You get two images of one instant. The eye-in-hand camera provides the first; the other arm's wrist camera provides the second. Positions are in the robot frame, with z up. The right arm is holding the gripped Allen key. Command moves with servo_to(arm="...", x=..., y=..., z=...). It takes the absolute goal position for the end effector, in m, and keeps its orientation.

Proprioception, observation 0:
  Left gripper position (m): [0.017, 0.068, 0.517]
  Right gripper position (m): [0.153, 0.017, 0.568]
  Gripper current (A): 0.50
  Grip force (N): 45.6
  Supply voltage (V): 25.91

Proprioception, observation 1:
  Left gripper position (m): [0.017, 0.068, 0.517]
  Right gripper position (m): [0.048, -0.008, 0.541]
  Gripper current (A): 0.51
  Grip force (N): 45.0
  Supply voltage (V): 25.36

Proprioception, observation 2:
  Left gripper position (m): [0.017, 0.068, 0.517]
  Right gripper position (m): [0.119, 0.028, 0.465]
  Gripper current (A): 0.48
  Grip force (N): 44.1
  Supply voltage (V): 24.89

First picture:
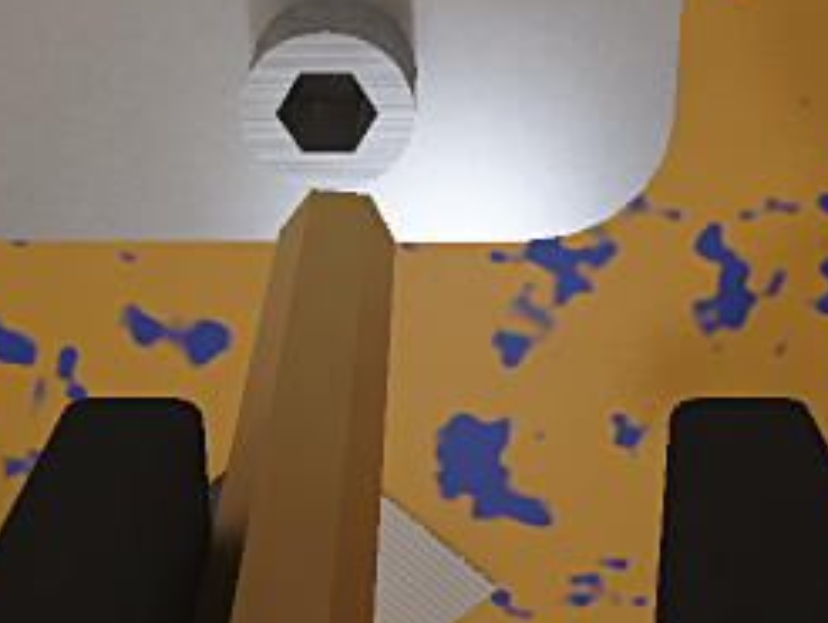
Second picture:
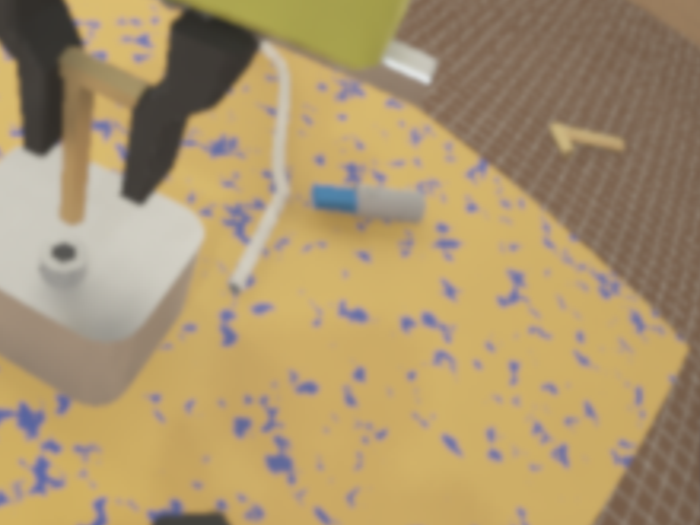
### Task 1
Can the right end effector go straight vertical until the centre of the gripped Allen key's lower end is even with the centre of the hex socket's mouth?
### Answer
servo_to(arm="right", x=0.119, y=0.028, z=0.450)
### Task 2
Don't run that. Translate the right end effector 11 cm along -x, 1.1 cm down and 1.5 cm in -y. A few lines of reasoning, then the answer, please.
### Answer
Now at [0.119, 0.028, 0.465]
Move by [-0.110, -0.015, -0.011]
x: 0.119 - 0.110 = 0.009
y: 0.028 - 0.015 = 0.013
z: 0.465 - 0.011 = 0.454
Final answer: servo_to(arm="right", x=0.009, y=0.013, z=0.454)
